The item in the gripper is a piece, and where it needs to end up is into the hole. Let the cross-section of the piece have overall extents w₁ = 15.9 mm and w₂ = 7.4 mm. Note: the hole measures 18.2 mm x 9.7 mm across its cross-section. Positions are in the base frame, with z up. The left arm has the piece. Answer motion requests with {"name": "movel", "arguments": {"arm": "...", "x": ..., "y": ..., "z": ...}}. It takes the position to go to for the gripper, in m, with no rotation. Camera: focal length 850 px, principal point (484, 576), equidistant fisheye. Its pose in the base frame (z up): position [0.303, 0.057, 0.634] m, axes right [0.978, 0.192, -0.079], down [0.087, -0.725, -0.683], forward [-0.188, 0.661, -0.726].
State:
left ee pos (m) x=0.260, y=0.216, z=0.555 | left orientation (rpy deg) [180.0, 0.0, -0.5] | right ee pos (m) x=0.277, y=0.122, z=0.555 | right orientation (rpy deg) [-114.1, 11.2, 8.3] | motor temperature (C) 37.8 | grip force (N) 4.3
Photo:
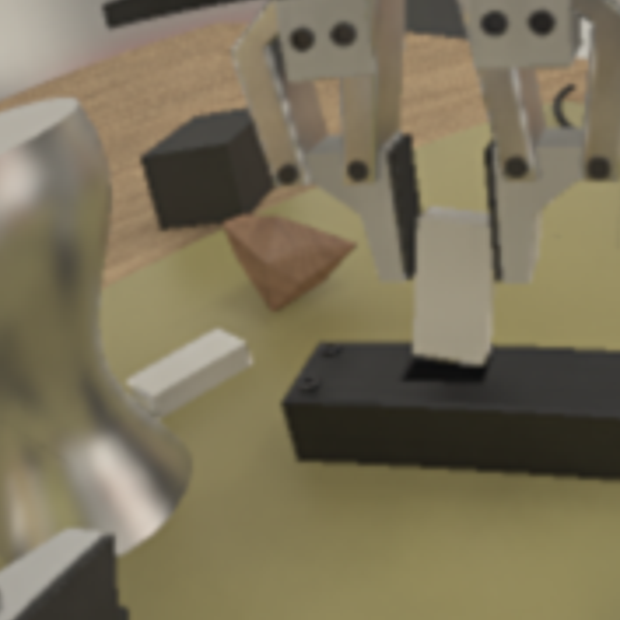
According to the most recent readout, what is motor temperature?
37.8 C
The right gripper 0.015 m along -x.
{"name": "movel", "arguments": {"arm": "right", "x": 0.262, "y": 0.122, "z": 0.555}}
